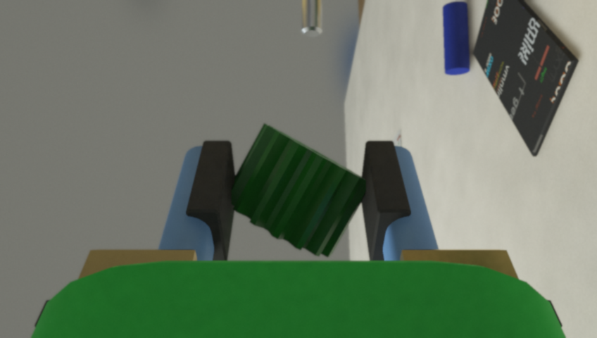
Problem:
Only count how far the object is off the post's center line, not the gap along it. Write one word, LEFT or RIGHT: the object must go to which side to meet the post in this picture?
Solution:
LEFT
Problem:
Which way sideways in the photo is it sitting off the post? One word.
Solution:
right
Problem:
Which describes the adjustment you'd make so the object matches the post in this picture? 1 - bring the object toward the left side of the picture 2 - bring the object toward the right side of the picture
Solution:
1
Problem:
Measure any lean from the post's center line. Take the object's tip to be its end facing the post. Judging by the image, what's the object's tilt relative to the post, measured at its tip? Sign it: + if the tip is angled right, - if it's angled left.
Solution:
30°
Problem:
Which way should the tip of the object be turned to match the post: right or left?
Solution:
Left
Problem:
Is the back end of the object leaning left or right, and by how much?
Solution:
Left, 30°
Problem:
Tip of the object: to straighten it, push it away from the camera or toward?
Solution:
Away
